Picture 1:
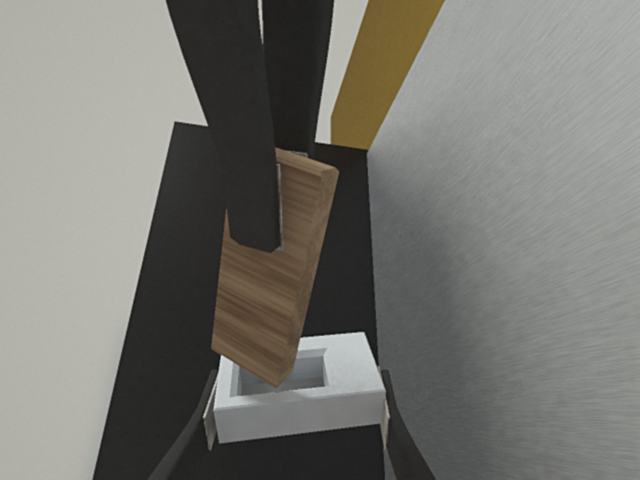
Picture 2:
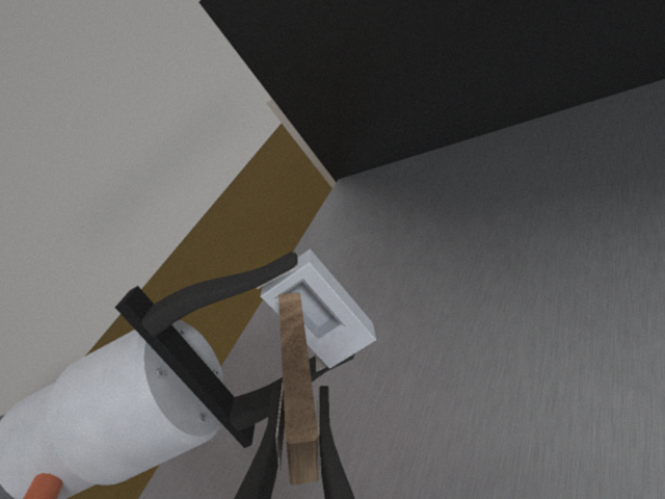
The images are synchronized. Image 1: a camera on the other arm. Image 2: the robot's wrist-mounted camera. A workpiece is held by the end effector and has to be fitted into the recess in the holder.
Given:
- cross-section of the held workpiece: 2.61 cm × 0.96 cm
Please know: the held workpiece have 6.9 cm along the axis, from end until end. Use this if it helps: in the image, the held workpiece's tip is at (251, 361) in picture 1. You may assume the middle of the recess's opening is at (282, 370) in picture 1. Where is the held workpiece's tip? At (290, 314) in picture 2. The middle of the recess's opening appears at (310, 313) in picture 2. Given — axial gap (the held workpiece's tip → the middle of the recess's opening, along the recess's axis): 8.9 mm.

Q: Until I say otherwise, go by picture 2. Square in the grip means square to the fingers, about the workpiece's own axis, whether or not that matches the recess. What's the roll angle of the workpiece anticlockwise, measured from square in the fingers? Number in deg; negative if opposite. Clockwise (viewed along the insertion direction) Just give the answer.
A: -1
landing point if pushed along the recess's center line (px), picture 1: (253, 381)
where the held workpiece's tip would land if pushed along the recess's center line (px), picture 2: (291, 303)
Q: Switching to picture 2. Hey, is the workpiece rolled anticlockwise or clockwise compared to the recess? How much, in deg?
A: clockwise, 37 degrees
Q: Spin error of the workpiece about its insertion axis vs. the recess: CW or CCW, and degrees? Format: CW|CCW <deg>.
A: CW 37
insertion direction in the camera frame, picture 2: [-0.04, -0.40, 0.91]
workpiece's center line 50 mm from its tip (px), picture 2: (299, 410)
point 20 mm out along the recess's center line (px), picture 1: (280, 325)
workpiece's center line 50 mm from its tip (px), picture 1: (275, 222)
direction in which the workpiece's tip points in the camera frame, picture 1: [-0.20, 0.89, 0.41]
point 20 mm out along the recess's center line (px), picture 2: (309, 339)
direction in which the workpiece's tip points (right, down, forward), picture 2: [-0.15, -0.54, 0.82]
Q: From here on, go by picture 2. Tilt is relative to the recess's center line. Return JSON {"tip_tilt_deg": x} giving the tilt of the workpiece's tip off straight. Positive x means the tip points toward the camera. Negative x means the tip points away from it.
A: {"tip_tilt_deg": 9}
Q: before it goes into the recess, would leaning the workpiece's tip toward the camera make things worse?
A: yes
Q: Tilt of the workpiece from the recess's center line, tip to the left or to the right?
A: left
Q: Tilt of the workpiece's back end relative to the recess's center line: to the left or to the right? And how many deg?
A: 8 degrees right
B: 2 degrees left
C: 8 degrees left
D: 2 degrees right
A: A
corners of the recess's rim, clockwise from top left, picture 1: (238, 360), (323, 351), (329, 382), (236, 392)
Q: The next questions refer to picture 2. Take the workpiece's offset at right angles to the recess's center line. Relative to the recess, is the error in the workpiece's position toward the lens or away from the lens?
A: Toward the lens
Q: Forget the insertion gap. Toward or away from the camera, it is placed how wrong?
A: Too much toward the camera
